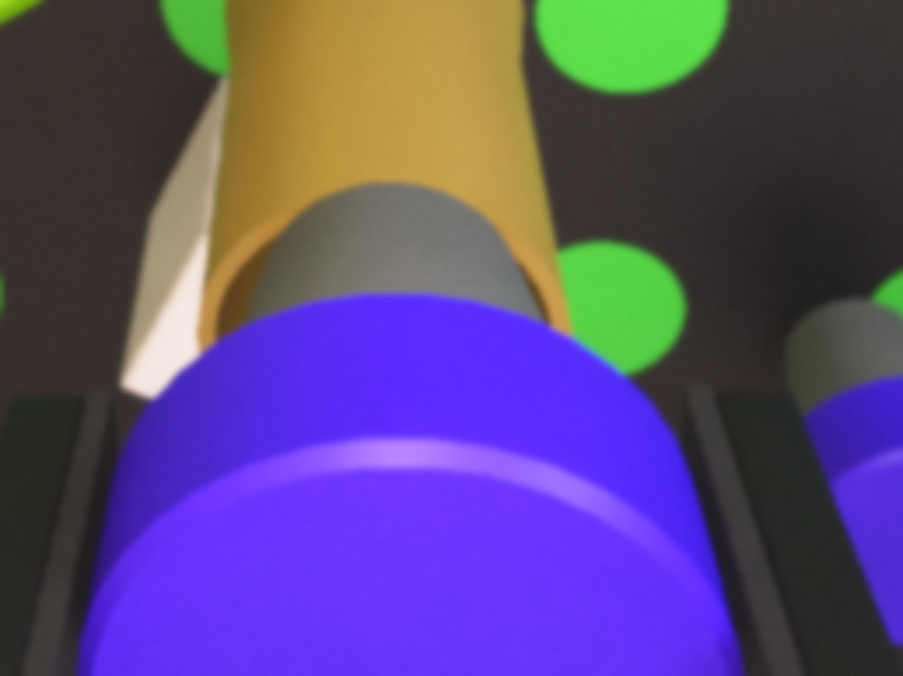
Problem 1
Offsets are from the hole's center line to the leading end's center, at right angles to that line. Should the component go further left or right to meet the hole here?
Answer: left

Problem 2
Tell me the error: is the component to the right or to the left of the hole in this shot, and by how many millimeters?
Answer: To the right, 1 millimeter

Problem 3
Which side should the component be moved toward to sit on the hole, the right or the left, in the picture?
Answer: left

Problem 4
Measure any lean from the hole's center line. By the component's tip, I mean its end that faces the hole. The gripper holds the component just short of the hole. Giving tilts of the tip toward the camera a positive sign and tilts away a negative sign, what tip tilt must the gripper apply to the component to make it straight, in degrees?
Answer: +4°

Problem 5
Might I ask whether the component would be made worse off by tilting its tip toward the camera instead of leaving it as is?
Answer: No

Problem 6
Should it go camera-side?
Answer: No.
